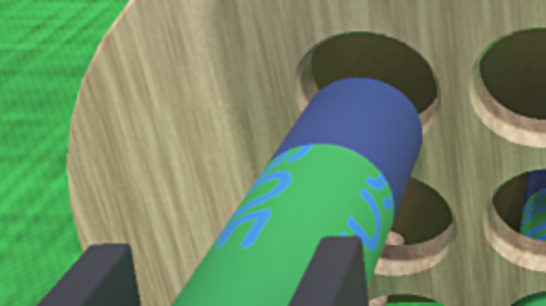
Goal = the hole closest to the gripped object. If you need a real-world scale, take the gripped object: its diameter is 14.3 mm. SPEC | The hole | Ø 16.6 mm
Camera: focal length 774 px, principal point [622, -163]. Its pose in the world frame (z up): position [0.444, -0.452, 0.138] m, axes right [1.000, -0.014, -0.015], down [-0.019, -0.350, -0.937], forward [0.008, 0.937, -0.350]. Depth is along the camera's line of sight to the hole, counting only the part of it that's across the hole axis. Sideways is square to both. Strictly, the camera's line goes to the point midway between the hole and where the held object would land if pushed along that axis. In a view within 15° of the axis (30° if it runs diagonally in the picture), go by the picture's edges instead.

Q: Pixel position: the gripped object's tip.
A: [362, 130]
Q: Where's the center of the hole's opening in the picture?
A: [367, 93]
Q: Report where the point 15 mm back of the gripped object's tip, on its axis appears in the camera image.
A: [317, 218]
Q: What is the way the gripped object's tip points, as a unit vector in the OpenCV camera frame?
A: [-0.02, -0.21, 0.98]
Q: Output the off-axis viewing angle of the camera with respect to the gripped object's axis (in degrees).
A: 36
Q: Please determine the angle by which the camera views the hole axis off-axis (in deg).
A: 42
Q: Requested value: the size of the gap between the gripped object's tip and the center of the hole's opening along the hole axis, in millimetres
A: 3.2
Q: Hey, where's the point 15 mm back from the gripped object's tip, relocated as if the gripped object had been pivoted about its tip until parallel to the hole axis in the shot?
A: [318, 236]
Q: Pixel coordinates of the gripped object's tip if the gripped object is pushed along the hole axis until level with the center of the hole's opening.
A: [370, 112]
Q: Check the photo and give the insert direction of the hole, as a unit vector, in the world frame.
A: [0.00, 1.00, 0.00]
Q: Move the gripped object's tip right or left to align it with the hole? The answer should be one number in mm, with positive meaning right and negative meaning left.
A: -1.3
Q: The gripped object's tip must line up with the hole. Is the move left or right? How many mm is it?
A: 1.3 mm left
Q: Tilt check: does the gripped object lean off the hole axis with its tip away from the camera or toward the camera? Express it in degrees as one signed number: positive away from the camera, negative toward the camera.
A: 8
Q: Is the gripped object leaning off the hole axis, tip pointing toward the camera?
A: No
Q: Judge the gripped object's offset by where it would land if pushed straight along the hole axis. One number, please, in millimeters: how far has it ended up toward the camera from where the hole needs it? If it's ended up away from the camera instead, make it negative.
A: -2.7 mm
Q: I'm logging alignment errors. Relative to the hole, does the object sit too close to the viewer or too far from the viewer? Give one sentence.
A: It sits too far from the viewer.
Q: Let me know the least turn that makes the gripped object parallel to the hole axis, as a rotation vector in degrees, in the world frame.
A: [8, 0, -1]
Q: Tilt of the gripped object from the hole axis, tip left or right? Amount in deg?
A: 3° right
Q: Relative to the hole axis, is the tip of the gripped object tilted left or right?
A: Right
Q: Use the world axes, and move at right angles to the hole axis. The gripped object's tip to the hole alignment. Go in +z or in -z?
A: +z
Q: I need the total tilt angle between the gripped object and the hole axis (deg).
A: 8
